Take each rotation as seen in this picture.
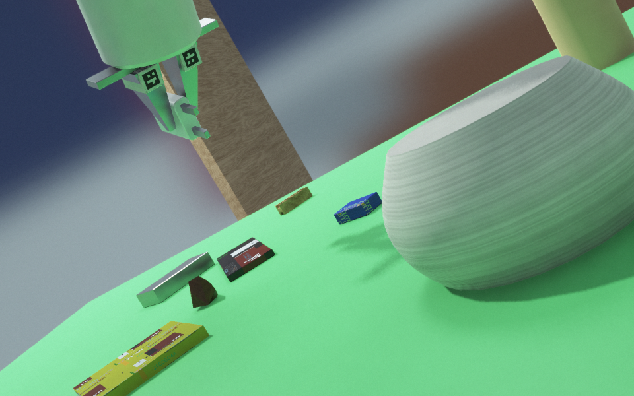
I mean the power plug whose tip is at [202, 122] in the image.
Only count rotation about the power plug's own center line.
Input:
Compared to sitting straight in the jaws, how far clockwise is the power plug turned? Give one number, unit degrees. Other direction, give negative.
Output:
-5

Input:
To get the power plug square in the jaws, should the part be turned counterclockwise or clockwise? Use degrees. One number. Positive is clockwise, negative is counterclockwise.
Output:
5
